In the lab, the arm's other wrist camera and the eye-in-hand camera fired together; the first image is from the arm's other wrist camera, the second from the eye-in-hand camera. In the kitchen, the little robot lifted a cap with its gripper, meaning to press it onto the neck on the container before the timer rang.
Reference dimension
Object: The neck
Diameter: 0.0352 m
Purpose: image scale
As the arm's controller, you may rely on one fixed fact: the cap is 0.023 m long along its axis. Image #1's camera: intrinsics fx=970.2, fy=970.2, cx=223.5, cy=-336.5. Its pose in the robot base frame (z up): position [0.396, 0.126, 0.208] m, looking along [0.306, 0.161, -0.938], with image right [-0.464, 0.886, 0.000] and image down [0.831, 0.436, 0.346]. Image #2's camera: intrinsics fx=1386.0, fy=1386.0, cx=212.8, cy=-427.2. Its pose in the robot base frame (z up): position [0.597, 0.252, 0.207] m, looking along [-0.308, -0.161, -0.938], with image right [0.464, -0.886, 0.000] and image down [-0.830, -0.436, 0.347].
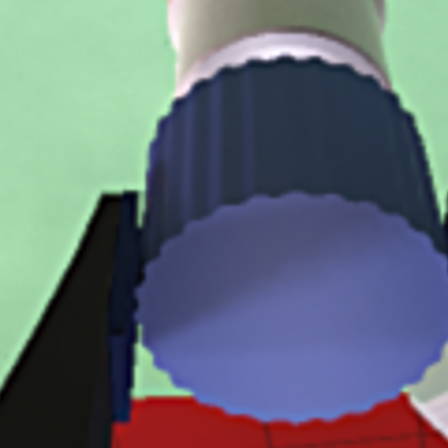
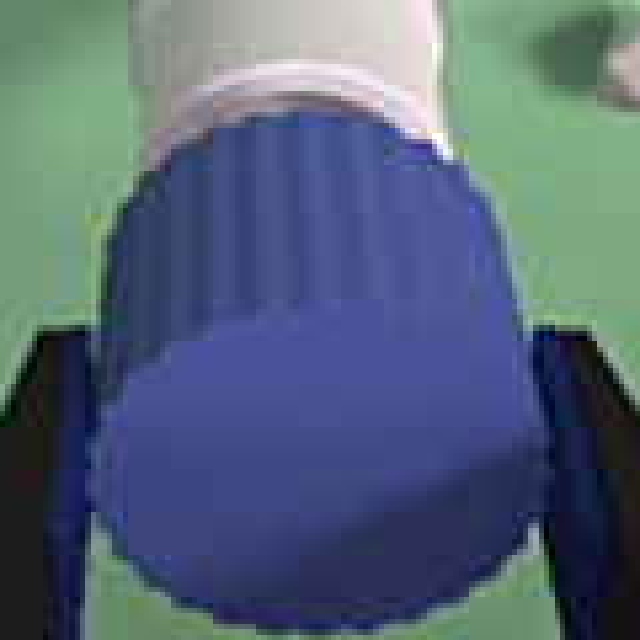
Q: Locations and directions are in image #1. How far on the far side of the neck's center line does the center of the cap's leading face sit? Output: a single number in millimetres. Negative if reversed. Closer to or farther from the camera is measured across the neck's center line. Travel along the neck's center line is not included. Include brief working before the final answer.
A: Image #1: leading end at (286, 165), neck at (284, 119)
Image #2: leading end at (303, 269), neck at (295, 197)
Let g be the gap along the axis, d the offset away from image #1's camera, and s the offset to the right in image #1
s ≈ -0.3 mm
In image #1 it looks 6.1 mm out along the axis: 0.71 g + 0.7 d = 6.1
In image #2 it looks 6.8 mm out along the axis: 0.7 g - 0.71 d = 6.8
Solving: g = 9.1 mm, d = -0.6 mm
Answer: -0.6

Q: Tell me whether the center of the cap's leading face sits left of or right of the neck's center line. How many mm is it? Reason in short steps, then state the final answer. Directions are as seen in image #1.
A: Leading end at (286, 165), neck at (284, 119)
Gap along the axis ≈ 9.1 mm
Pushed straight on, it lands at (282, 116)
Its miss has a component of 2.0 px left
Scale that way ≈ 6.36 px/mm
Offset = 2.0 / 6.36 = 0.3 mm
Answer: left, 0.3 mm
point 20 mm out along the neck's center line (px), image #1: (293, 233)
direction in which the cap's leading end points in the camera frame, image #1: [0.00, -0.35, 0.94]
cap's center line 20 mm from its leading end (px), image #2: (316, 451)
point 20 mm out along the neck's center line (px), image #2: (306, 358)
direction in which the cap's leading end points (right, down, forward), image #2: [0.00, -0.35, 0.94]
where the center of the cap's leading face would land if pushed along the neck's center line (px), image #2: (298, 201)
